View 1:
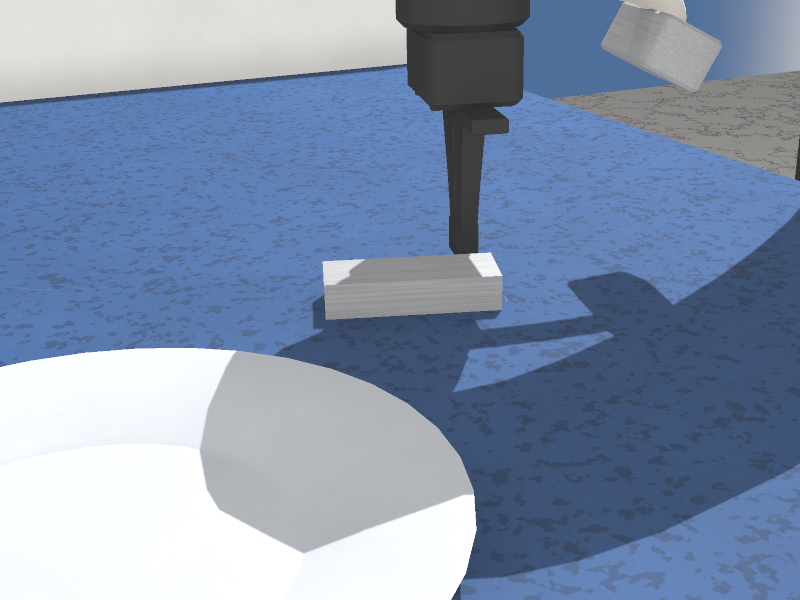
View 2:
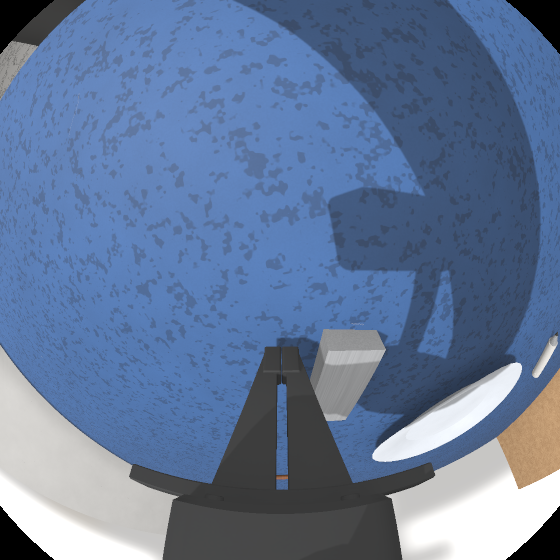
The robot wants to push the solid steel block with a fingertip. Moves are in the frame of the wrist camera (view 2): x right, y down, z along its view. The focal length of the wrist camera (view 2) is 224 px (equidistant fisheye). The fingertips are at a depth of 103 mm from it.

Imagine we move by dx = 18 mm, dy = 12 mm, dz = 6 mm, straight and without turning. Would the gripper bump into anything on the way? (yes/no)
yes

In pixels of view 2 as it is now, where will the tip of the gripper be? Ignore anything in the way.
(316, 370)

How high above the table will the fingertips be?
9 mm

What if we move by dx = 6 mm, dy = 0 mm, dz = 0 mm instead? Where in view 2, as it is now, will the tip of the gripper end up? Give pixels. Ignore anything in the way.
(295, 353)

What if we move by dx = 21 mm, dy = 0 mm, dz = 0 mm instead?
(325, 352)
